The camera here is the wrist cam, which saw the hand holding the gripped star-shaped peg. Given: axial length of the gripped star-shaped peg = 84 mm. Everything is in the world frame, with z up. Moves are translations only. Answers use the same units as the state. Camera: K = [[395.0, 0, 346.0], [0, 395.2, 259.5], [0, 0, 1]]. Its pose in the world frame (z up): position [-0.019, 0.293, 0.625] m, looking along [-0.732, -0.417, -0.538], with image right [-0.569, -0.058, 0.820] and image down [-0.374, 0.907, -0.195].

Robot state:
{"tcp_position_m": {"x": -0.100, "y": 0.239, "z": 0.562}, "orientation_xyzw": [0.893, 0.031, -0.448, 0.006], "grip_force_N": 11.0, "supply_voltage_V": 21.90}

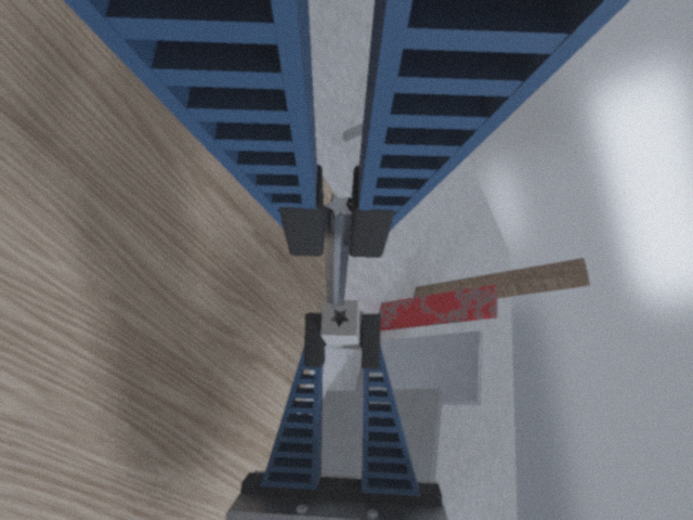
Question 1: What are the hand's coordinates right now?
{"x": -0.100, "y": 0.239, "z": 0.562}
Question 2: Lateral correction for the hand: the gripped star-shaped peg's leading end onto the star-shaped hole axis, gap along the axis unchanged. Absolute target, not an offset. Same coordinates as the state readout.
{"x": -0.100, "y": 0.241, "z": 0.562}
